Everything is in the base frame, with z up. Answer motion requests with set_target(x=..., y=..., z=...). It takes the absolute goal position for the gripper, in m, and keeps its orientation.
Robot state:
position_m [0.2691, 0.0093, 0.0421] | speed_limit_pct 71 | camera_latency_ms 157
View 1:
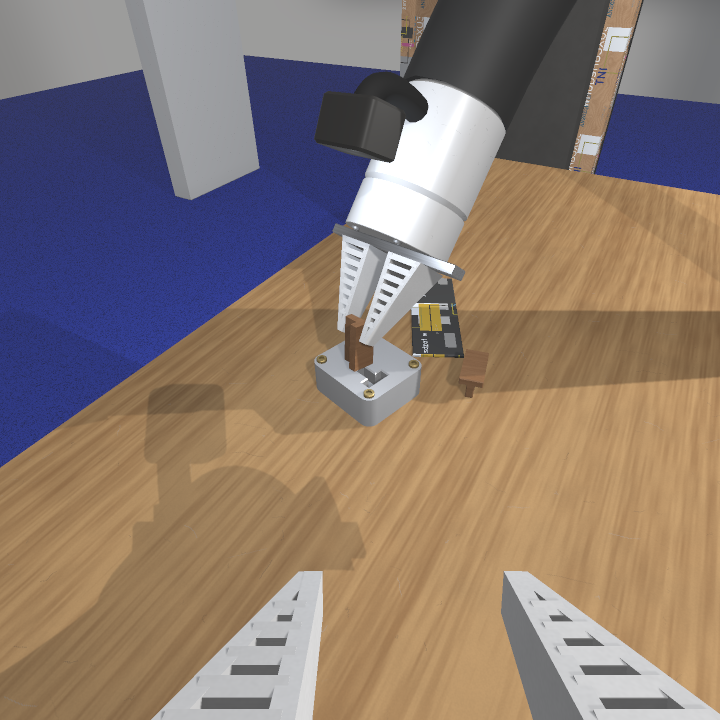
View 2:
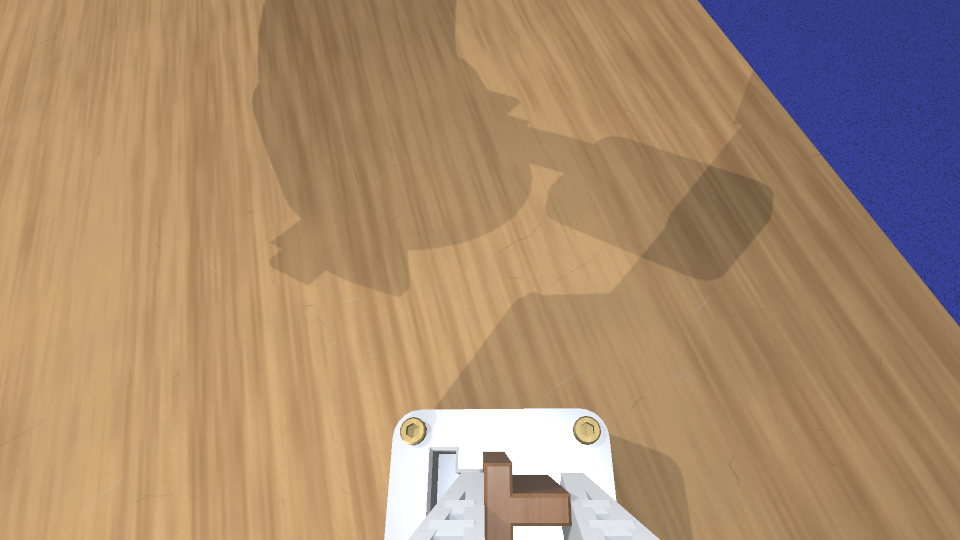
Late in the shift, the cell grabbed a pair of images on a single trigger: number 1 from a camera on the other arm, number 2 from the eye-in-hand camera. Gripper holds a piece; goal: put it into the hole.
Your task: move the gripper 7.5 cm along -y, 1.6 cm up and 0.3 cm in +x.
set_target(x=0.2721, y=-0.0657, z=0.0581)
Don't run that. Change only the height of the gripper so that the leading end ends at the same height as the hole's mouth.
set_target(x=0.2691, y=0.0093, z=0.0410)
